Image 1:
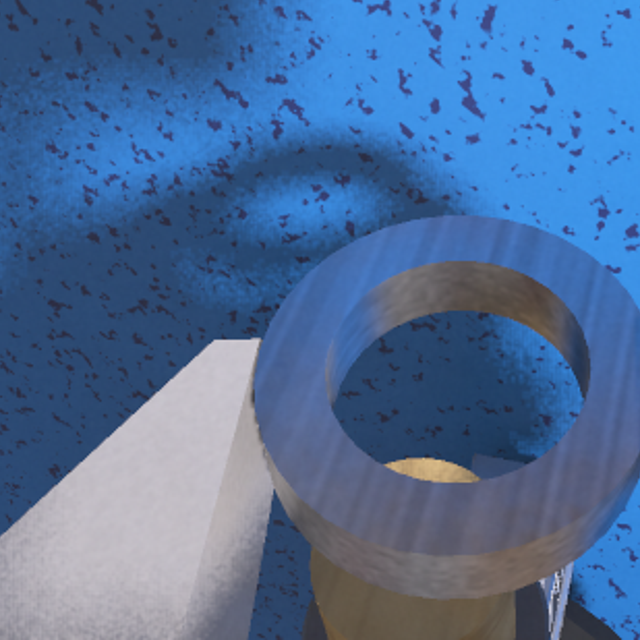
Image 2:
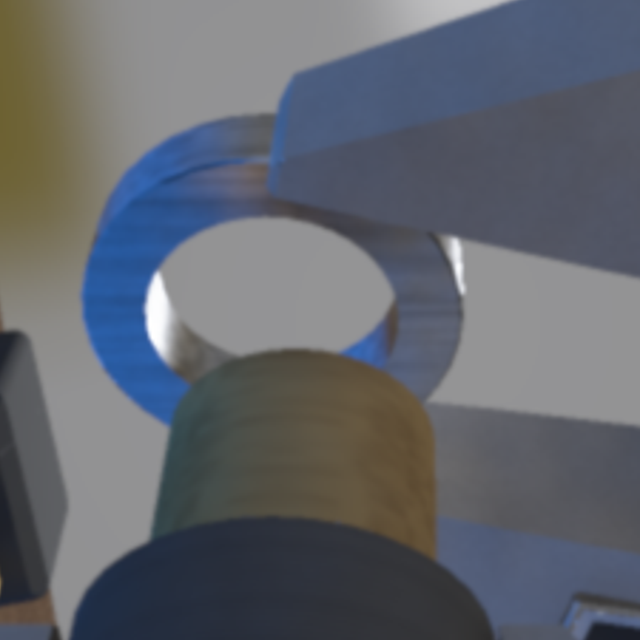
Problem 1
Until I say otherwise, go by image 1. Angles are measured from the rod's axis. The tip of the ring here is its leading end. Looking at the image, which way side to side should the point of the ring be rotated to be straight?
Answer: Right
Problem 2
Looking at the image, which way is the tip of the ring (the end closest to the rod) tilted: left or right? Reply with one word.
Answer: left
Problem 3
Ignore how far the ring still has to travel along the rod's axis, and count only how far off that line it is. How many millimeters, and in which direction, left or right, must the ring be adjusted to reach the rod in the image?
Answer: 6.1 mm, left
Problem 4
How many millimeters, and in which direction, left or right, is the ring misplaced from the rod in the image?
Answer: 6.1 mm, right
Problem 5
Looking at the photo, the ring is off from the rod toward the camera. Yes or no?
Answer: No
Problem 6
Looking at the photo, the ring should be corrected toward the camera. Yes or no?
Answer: Yes
